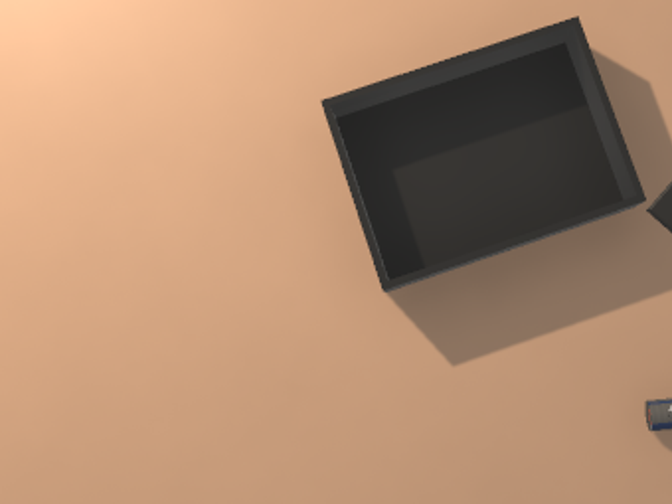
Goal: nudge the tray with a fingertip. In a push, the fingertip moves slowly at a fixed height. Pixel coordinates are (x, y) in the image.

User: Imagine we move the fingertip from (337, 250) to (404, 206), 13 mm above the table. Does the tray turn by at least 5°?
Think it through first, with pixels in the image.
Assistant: In the image, it goes mostly right.
The center of mass is at (480, 157).
The push's line passes through the center of mass.
Pushing right, through the center of mass, slides it with almost no turn.
Answer: No
